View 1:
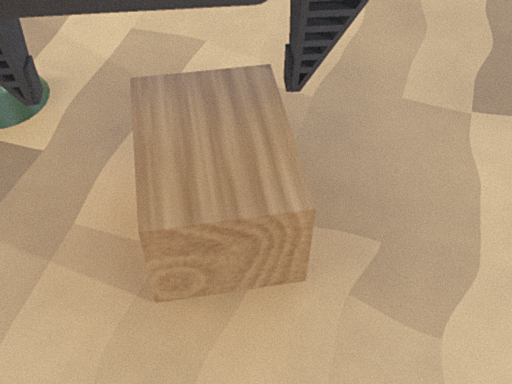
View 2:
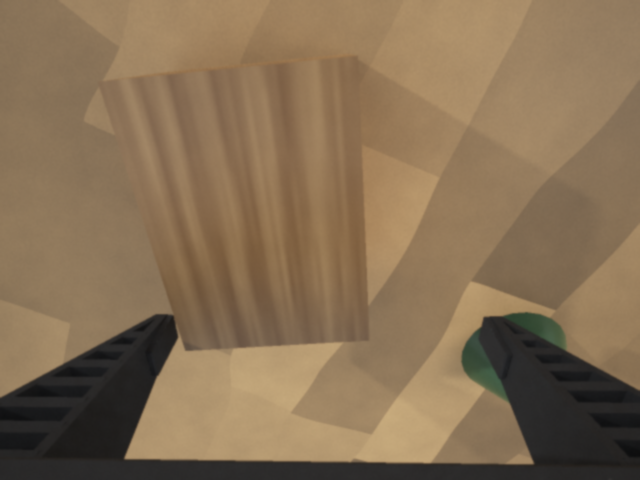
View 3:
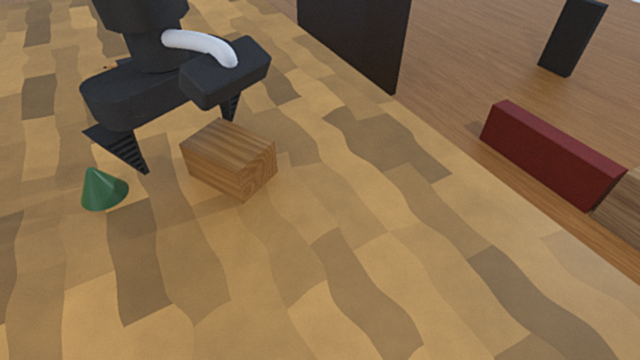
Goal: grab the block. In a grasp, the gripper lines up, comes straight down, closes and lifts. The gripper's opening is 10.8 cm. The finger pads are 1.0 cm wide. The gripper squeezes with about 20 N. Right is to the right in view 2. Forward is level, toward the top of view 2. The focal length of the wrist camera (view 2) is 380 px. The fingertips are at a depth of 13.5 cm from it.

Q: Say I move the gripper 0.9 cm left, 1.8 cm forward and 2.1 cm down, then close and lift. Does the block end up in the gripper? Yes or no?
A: Yes

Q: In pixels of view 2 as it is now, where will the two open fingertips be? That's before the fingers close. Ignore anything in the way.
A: [164, 252] and [445, 253]

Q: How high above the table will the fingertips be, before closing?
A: 1.5 cm

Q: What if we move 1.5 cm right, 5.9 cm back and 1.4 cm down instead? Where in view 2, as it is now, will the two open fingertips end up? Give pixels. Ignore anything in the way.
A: [240, 408] and [476, 411]

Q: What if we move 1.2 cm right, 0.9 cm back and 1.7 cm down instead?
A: [223, 317] and [490, 319]
